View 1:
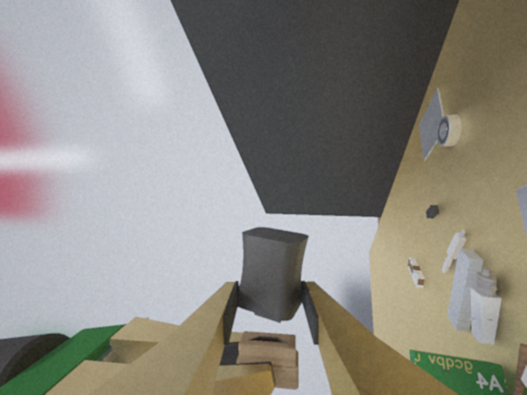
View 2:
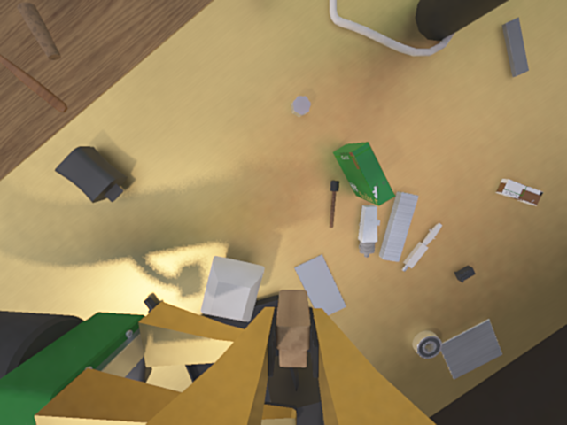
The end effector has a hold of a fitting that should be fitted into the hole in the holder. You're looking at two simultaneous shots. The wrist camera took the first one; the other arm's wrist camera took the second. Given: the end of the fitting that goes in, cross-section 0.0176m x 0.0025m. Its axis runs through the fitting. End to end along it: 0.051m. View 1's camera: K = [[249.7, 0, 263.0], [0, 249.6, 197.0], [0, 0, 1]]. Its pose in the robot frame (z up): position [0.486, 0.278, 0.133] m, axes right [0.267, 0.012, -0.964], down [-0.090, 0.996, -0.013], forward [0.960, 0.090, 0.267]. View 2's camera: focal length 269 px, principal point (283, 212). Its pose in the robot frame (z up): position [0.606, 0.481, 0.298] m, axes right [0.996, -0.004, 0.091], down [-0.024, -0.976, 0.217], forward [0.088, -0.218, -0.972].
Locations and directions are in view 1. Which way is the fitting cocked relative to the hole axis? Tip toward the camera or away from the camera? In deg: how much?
1 deg toward
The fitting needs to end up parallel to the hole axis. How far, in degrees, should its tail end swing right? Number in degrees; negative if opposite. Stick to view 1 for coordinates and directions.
-7
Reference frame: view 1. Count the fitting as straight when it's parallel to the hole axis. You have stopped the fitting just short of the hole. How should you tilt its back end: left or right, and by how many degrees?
Left, 7°
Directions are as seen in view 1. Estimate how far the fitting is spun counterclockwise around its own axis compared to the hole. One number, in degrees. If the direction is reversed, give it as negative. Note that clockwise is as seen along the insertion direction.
-15
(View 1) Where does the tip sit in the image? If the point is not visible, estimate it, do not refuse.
(267, 318)
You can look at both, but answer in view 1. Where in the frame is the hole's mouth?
(268, 339)
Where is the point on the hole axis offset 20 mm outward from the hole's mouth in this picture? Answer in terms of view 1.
(267, 307)
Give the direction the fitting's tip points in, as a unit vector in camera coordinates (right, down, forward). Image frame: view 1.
[-0.10, 0.99, 0.07]
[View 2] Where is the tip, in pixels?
(293, 364)
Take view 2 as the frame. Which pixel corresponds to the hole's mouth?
(293, 344)
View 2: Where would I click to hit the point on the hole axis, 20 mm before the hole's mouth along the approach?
(293, 374)
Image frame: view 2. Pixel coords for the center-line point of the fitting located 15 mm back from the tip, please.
(294, 384)
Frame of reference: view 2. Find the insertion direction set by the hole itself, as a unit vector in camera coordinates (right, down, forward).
[0.00, -0.98, -0.21]
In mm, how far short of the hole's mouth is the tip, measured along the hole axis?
12.9 mm
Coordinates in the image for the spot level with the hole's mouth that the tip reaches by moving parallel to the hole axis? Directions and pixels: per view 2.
(293, 344)
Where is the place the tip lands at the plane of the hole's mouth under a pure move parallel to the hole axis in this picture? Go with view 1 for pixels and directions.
(268, 338)
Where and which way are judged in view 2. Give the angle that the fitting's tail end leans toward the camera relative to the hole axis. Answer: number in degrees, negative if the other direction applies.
-6
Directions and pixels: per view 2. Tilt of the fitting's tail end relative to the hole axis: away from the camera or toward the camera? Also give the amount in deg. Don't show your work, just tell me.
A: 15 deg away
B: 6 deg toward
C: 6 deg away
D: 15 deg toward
C
